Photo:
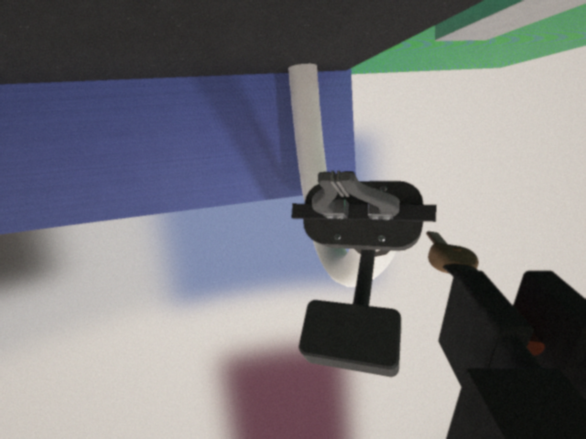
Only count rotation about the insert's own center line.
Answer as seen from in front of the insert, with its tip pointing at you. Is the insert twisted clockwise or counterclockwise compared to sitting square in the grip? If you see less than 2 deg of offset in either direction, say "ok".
Counterclockwise
